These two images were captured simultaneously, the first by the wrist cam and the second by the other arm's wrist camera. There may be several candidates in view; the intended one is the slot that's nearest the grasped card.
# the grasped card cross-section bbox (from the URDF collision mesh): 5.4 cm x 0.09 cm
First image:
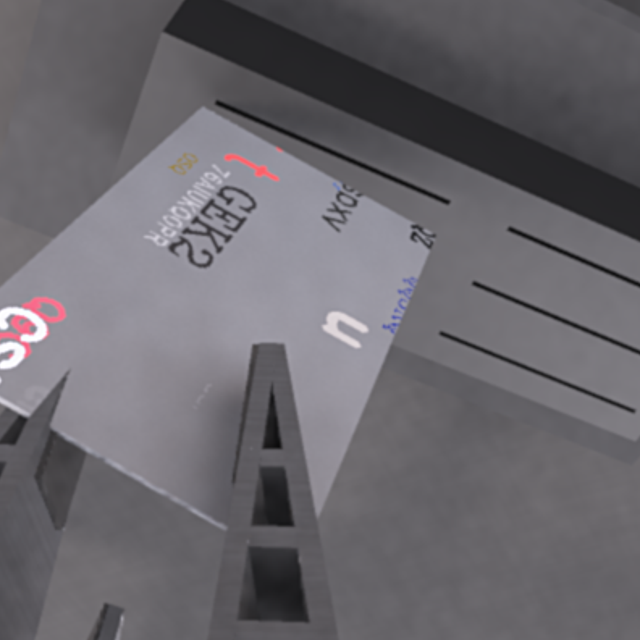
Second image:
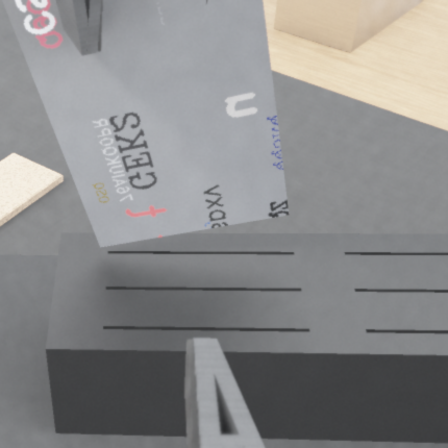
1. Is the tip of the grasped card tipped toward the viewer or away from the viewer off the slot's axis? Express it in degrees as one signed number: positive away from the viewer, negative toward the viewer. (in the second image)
8

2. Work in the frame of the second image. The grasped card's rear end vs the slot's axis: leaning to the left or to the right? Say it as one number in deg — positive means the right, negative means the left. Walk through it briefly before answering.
Tip at (191, 230)
50 mm back along its center line: (154, 88)
If it were straight, that would be at (202, 68)
The difference has a component of 45.3 px to the left
At about 4.21 px/mm, that's 45.3 / 4.21 = 10.8 mm
Its rear end leans asin(10.8 / 50) = 12° that way, so its tip points to the right
Answer: -12

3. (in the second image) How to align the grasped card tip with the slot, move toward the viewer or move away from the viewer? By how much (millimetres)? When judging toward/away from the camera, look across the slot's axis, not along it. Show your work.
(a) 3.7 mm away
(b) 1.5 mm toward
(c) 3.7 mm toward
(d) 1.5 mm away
The second image: tip at (191, 230), slot at (200, 252)
The first image: tip at (318, 171), slot at (335, 153)
Let g be the gap along the axis, d the offset away from the second image's camera, and s the offset to the right in the second image
s ≈ -2.8 mm
In the second image it looks 6.1 mm out along the axis: 0.76 g + 0.65 d + 0.01 s = 6.1
In the first image it looks 3.9 mm out along the axis: 0.4 g - 0.83 d + 0.39 s = 3.9
Solving: g = 9.4 mm, d = -1.5 mm
Answer: d

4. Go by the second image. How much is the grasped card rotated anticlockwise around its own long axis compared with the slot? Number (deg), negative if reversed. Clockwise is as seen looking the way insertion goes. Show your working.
Across its tip, its midline runs from (105, 245) to (283, 215)
Matched to the slot, that would run from (105, 245) to (283, 215)
So it's rolled about 0°
Answer: 0

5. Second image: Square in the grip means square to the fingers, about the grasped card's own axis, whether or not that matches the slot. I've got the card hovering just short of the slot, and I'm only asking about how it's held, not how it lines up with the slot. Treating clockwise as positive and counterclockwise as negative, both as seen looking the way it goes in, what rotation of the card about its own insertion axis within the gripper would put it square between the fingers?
-25°

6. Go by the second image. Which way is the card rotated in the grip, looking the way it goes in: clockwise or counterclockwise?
clockwise
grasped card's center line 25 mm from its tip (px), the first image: (275, 230)
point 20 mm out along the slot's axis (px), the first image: (331, 196)
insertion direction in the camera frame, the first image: [0.08, -0.55, 0.83]
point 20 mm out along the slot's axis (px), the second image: (204, 197)
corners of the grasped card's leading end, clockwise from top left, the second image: (105, 244), (283, 214), (283, 216), (105, 247)
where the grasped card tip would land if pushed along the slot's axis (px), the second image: (190, 255)
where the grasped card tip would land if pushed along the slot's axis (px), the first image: (320, 153)
